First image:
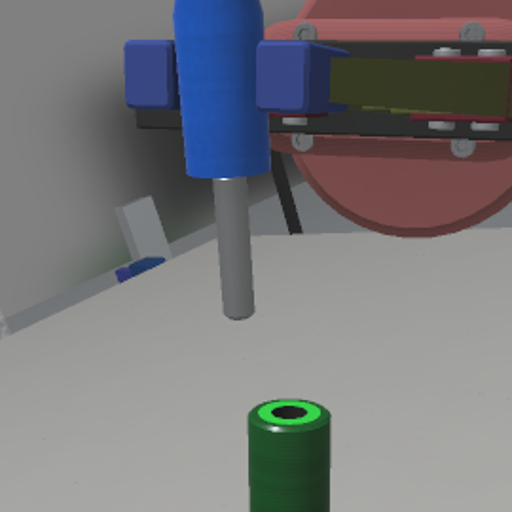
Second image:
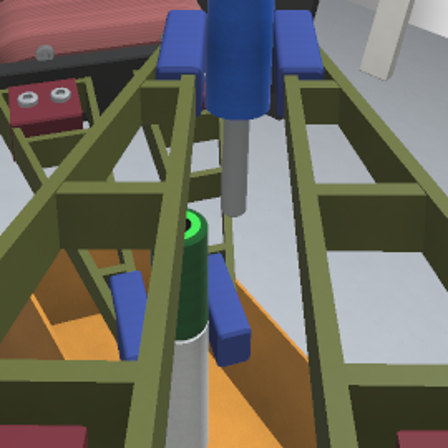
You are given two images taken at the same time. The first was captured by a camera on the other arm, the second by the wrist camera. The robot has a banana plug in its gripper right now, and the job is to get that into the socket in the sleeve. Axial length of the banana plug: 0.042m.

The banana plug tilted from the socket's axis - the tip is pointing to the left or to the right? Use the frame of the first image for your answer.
Right

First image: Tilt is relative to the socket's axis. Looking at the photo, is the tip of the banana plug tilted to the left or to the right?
To the right.

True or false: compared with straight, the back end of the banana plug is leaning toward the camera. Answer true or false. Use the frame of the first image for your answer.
true

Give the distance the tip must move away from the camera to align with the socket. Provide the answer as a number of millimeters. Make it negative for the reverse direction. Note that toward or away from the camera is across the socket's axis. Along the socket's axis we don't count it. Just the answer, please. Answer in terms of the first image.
-10.6

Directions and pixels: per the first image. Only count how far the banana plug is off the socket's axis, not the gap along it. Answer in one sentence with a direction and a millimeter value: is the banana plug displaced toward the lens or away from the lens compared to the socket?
It is displaced 10.6 mm away from the lens.
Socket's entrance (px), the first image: [289, 412]
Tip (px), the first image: [239, 316]
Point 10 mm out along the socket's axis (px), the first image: [289, 331]
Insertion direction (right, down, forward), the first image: [0.00, 0.94, 0.35]
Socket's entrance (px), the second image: [178, 224]
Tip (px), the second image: [233, 211]
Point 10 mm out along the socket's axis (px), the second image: [178, 173]
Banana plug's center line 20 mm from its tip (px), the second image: [237, 92]
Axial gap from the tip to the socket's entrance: 8.8 mm
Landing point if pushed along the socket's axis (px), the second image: [233, 259]
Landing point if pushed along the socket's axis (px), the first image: [240, 382]

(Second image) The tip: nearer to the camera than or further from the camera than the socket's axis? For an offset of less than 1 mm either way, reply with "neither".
Nearer
